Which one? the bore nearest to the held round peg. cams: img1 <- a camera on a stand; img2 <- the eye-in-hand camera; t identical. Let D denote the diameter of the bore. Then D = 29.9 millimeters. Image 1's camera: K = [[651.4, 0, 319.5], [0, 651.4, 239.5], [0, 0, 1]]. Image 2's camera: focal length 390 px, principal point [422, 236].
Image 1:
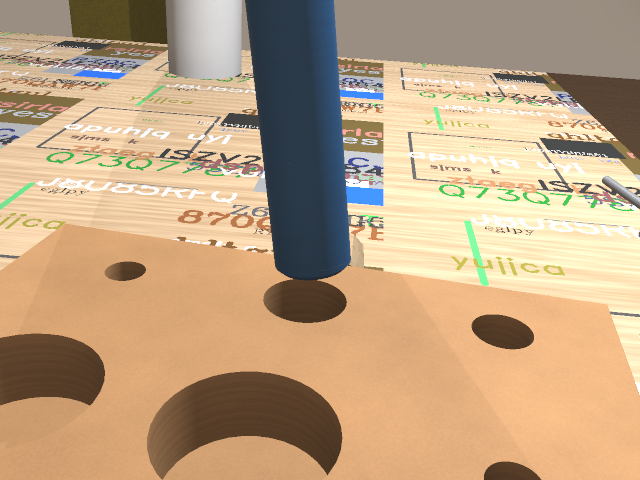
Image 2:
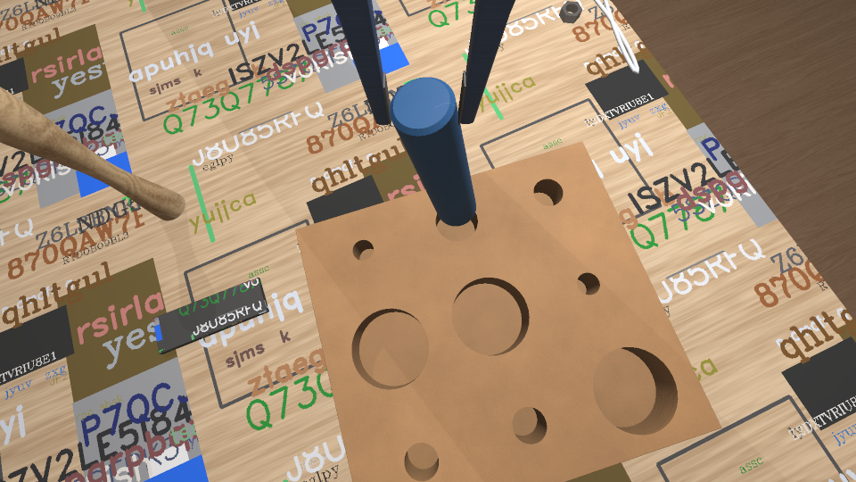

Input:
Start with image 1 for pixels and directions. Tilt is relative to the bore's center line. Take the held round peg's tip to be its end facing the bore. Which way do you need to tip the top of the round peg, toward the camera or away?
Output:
toward
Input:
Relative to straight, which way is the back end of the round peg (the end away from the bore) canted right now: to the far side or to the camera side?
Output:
Far side
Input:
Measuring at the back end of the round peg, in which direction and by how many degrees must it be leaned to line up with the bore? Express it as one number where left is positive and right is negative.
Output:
-7.8°
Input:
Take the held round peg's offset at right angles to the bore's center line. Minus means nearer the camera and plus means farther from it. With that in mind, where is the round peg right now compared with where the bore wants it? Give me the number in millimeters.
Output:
+5 mm
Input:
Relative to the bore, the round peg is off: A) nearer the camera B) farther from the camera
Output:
B
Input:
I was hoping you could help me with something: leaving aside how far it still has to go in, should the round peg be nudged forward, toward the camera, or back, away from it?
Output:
forward
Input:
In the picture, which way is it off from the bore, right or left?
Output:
right
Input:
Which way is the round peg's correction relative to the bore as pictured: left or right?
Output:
Left
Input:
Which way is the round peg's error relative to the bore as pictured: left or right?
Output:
Right
